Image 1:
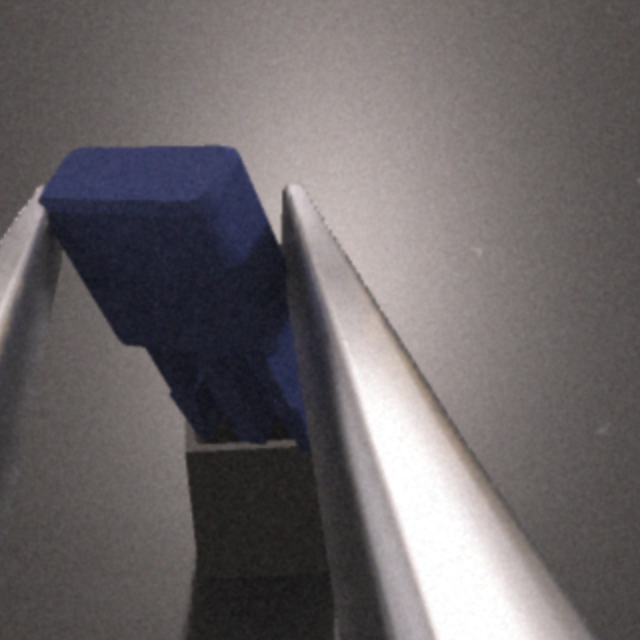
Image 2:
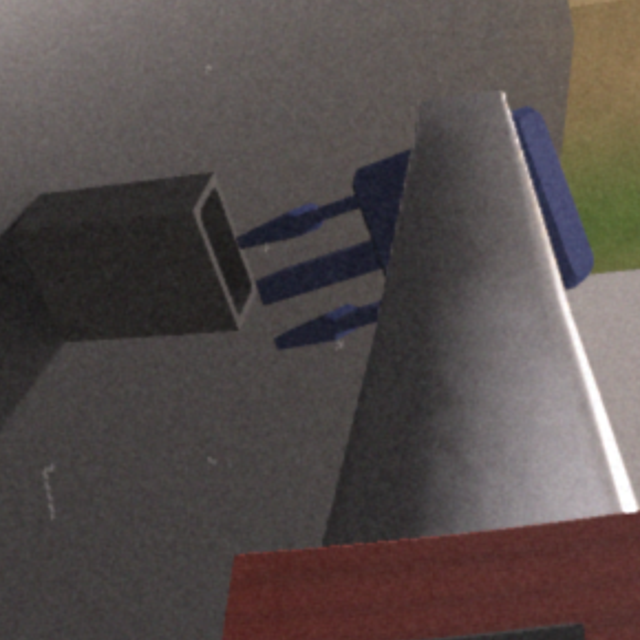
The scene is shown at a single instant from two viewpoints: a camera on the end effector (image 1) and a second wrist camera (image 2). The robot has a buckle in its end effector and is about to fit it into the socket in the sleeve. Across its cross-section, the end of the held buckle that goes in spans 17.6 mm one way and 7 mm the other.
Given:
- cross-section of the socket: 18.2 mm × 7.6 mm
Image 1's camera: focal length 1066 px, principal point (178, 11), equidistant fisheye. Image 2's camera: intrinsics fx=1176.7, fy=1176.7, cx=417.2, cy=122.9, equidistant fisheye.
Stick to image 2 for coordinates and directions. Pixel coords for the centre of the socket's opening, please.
(226, 251)
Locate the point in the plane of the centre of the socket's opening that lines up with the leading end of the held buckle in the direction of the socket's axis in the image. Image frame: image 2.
(208, 293)
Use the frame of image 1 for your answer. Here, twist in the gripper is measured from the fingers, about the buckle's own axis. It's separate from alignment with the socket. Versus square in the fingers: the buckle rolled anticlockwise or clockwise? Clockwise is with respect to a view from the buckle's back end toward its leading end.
Clockwise
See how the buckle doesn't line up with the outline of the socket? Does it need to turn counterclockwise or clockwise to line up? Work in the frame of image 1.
counterclockwise
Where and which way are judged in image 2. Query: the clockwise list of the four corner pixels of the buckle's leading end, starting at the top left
(235, 237), (263, 226), (304, 336), (277, 351)
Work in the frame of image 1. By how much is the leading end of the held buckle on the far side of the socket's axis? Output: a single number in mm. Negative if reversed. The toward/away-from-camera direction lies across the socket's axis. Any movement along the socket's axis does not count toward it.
-9
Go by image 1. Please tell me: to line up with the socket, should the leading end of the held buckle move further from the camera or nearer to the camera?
Further
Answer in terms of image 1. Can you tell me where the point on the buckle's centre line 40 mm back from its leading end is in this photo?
(141, 191)
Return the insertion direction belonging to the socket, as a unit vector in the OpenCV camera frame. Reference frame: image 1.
[0.08, 0.91, 0.40]
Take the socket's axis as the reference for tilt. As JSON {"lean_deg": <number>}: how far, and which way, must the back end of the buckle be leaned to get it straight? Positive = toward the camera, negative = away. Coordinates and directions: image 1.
{"lean_deg": -5.7}
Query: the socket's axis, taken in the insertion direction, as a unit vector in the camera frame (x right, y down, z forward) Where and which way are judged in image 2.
[-0.96, 0.13, 0.24]
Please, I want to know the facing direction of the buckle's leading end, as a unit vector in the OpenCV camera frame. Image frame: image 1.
[0.36, 0.82, 0.45]
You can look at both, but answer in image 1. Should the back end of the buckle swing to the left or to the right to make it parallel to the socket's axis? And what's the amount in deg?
Right, 16.4°
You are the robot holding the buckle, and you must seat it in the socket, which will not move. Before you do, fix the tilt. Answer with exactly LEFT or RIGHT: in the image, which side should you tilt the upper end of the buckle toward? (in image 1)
RIGHT
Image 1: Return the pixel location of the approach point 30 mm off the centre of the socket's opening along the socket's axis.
(252, 247)
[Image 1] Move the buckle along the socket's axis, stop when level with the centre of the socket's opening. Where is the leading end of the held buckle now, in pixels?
(266, 471)
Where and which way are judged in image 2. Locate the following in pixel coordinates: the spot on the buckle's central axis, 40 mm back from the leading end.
(538, 199)
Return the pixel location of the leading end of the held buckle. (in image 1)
(264, 423)
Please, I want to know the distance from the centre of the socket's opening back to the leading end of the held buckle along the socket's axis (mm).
9 mm
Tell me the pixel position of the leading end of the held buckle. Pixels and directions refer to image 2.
(270, 287)
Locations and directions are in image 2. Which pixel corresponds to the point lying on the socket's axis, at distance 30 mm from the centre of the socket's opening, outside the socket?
(431, 230)
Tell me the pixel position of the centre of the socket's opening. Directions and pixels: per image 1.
(261, 421)
